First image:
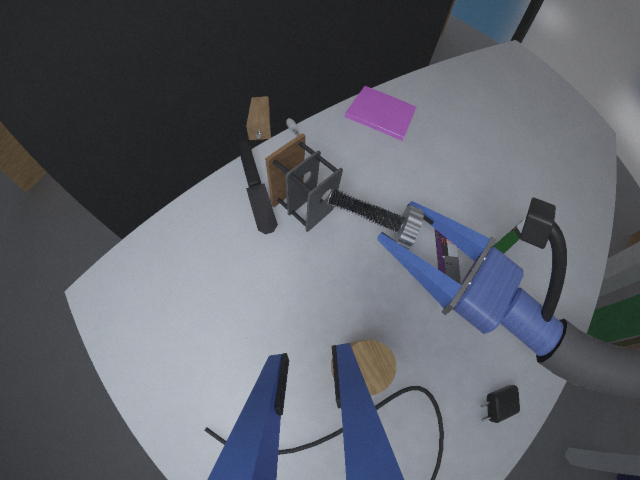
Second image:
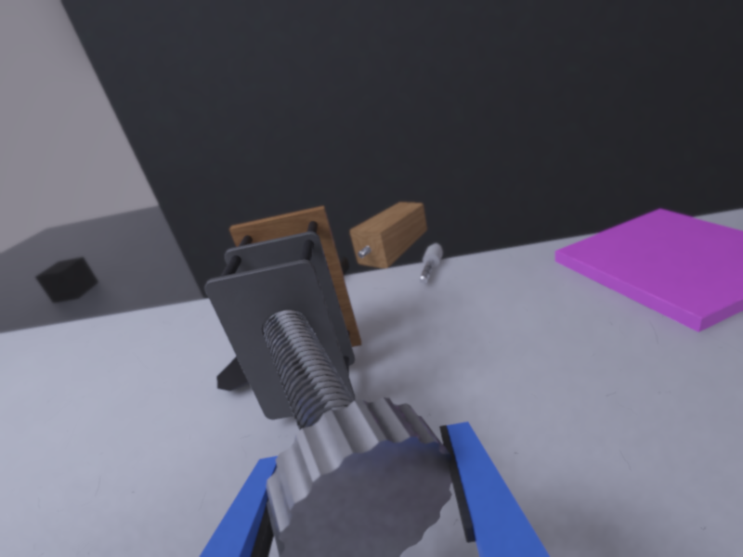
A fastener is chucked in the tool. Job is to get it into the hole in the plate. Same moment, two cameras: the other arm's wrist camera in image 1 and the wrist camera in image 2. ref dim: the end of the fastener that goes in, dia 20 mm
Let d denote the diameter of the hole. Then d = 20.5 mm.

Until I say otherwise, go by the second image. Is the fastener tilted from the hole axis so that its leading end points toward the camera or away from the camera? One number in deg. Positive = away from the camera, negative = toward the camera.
10

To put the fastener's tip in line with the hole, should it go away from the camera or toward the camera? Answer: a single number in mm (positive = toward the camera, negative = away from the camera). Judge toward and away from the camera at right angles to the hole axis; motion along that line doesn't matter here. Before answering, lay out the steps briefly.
The second image: leading end at (285, 328), hole at (284, 330)
The first image: leading end at (330, 195), hole at (326, 196)
Let g be the gap along the axis, d the offset away from the second image's camera, and s the offset to the right in the second image
s ≈ 0.2 mm
In the second image it looks -0.9 mm out along the axis: 0.6 g + 0.8 d = -0.9
In the first image it looks 2.7 mm out along the axis: 0.95 g + 0.17 d + 0.26 s = 2.7
Solving: g = 3.5 mm, d = -3.7 mm
Final answer: -3.7

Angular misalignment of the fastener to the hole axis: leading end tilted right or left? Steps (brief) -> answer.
Leading end at (285, 328)
50 mm back along its center line: (319, 400)
If it were straight, that would be at (264, 416)
The difference has a component of 50.3 px right
At about 2.99 px/mm, that's 50.3 / 2.99 = 16.8 mm
Its rear end leans asin(16.8 / 50) = 20° that way, so its leading end points left
Final answer: left

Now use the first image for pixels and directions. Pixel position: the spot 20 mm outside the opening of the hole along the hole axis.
(340, 208)

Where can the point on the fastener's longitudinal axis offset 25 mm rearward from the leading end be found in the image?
(352, 204)

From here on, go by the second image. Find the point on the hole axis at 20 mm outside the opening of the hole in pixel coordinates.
(277, 359)

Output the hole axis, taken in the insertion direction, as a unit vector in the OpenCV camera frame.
[-0.04, -0.48, 0.88]

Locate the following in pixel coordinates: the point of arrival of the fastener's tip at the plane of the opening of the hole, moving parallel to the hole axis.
(286, 323)

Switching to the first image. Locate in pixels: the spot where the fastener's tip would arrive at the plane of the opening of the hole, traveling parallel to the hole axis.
(327, 193)

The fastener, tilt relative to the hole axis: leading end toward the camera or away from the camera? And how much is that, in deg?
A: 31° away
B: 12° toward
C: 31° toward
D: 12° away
B

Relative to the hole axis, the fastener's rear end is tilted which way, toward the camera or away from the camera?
away
